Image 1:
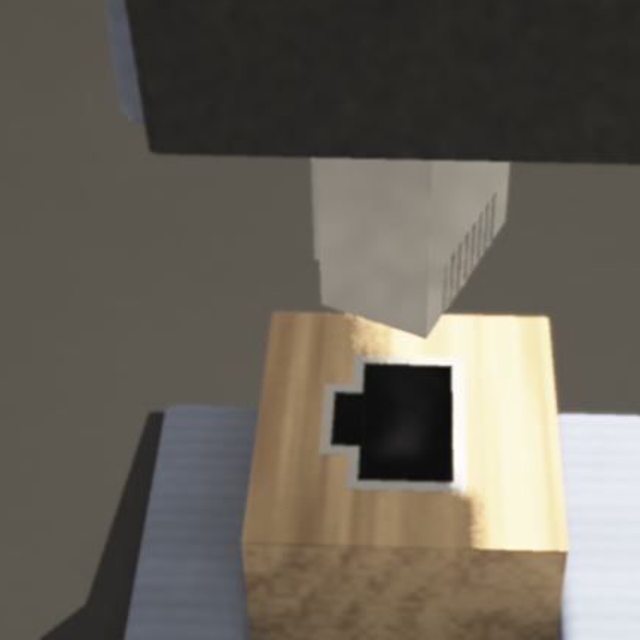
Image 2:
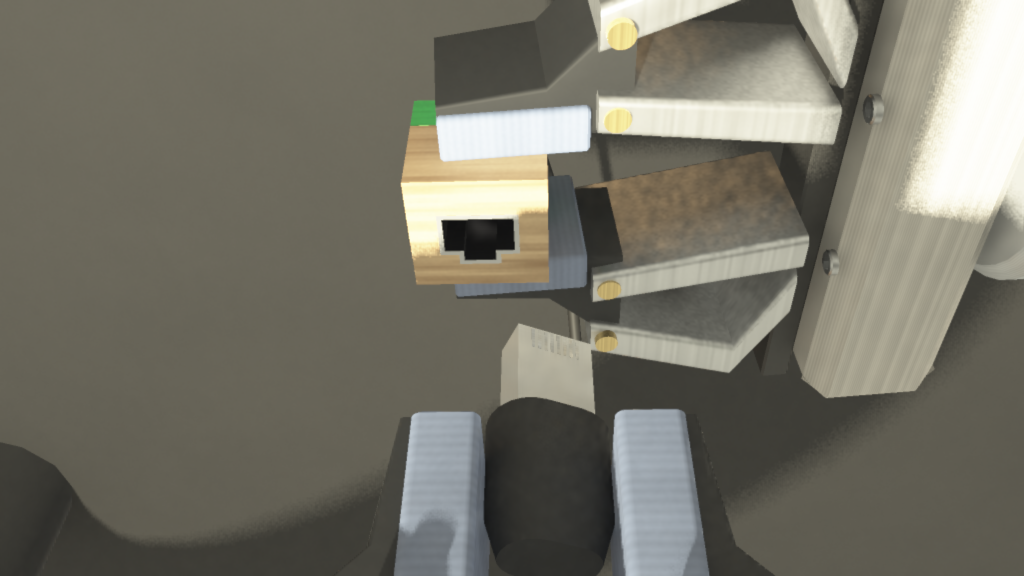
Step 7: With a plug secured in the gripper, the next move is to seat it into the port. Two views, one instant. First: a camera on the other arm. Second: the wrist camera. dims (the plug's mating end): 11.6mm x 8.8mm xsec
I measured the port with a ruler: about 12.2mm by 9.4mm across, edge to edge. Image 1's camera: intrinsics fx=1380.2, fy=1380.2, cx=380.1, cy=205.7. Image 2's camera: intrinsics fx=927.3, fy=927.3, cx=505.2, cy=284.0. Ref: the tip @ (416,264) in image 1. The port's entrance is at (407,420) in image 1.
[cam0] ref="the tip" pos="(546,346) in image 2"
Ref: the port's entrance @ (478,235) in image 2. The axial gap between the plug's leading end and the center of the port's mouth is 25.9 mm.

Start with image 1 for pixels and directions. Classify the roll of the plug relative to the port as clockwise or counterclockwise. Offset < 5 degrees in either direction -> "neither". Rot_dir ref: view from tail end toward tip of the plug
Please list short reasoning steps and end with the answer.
Across its tip, its midline runs from (350,243) to (484,286)
Matched to the port, that would run from (342,262) to (490,266)
So it's rolled about 24° clockwise
Answer: clockwise
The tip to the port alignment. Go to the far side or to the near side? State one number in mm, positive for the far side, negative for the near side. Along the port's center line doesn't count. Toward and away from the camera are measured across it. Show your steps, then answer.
Image 1: tip at (416,264), port at (407,420)
Image 2: tip at (546,346), port at (478,235)
Let g be the gap along the axis, d the offset away from image 1's camera, and s the offset to the right in image 1
s ≈ 0.4 mm
In image 1 it looks 9.2 mm out along the axis: 0.67 g + 0.74 d = 9.2
In image 2 it looks 11.1 mm across the axis (right is positive): -0.99 d - 0.1 s = 11.1
Solving: g = 26.2 mm, d = -11.3 mm
Answer: 11.3
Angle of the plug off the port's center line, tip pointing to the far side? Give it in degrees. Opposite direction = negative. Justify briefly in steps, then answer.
If it were straight, the plug would be seen about 49° from end-on
It's seen about 49° from end-on
Its tail end leans 49 - 49 = 0°
Answer: 0
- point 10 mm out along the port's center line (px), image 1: (409,327)
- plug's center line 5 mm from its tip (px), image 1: (418,198)
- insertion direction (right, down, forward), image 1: [0.00, 0.78, 0.63]
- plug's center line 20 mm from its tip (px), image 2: (547,457)
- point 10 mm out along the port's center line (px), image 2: (476,275)
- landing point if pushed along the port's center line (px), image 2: (544,232)
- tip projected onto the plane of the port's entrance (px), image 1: (409,537)
